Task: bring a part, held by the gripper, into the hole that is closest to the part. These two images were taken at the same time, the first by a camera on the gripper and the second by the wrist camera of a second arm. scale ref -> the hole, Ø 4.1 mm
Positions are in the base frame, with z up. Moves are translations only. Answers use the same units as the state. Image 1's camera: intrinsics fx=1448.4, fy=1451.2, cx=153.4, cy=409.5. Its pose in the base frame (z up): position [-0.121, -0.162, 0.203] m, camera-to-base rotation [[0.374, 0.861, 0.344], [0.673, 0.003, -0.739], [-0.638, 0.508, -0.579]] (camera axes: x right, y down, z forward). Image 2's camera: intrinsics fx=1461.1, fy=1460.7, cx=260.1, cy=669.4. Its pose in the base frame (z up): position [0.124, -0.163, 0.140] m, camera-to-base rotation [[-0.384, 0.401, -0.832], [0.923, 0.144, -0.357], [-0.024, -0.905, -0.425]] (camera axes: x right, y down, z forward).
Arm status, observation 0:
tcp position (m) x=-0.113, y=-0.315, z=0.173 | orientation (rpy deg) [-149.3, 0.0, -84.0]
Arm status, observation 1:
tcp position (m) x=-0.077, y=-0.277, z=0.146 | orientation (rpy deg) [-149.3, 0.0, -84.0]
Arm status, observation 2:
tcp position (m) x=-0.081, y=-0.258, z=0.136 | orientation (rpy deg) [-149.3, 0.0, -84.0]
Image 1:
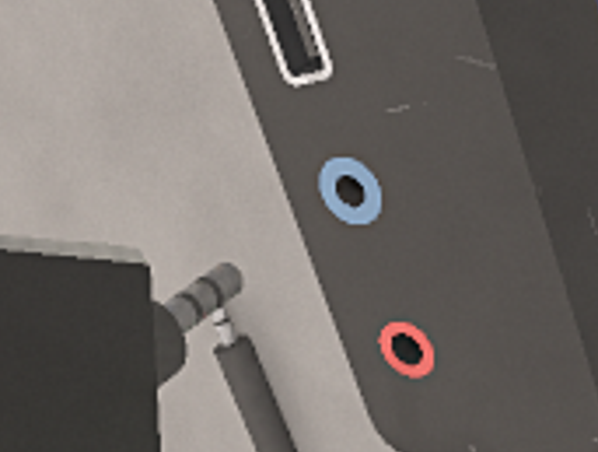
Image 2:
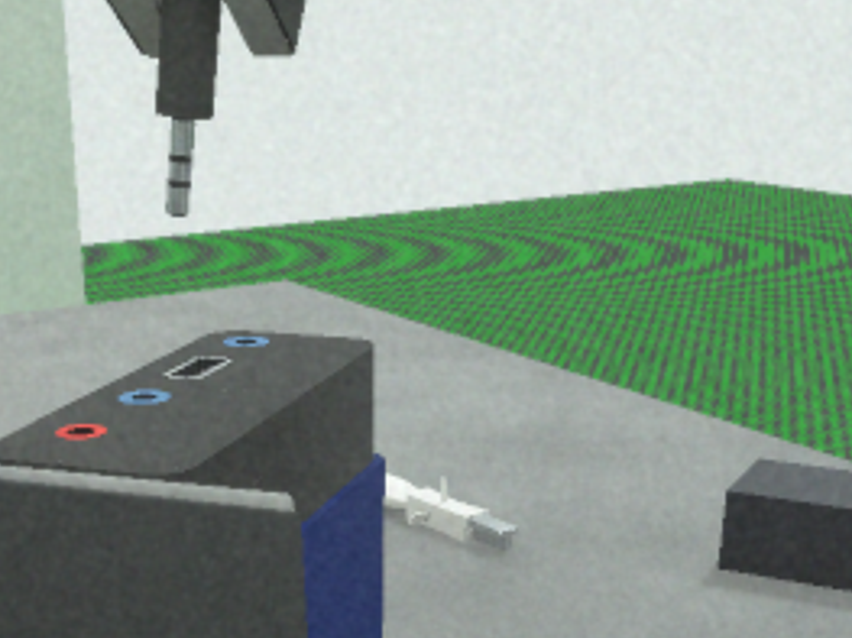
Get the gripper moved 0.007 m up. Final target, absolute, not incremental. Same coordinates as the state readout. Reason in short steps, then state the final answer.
Now at x=-0.081, y=-0.258, z=0.136
Move by x=0.000, y=0.000, z=0.007
x: -0.081 + 0.000 = -0.081
y: -0.258 + 0.000 = -0.258
z: 0.136 + 0.007 = 0.143
Answer: x=-0.081, y=-0.258, z=0.143
